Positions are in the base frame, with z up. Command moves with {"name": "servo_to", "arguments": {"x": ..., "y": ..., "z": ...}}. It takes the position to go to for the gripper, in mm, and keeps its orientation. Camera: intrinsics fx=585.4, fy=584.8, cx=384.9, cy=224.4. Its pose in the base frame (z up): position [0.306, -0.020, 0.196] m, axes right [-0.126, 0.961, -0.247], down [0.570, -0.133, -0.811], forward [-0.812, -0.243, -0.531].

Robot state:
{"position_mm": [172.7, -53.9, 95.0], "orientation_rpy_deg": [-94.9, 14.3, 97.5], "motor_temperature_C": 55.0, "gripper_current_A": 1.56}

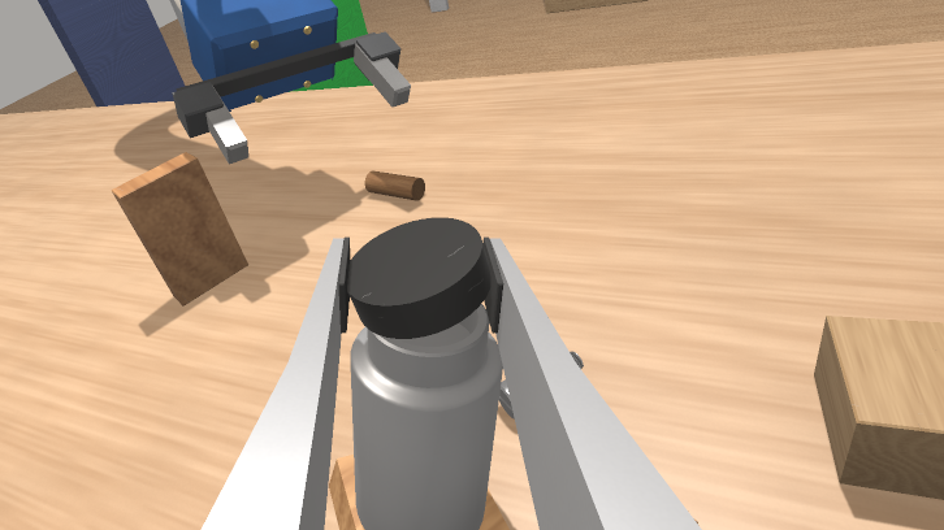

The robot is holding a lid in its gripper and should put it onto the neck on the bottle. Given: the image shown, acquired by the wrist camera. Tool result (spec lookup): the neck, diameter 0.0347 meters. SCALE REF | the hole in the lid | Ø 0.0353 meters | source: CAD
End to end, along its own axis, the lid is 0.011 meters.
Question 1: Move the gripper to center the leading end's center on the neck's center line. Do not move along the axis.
{"name": "servo_to", "arguments": {"x": 172.6, "y": -52.5, "z": 94.6}}

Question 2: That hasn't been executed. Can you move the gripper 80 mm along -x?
{"name": "servo_to", "arguments": {"x": 92.7, "y": -53.9, "z": 95.0}}
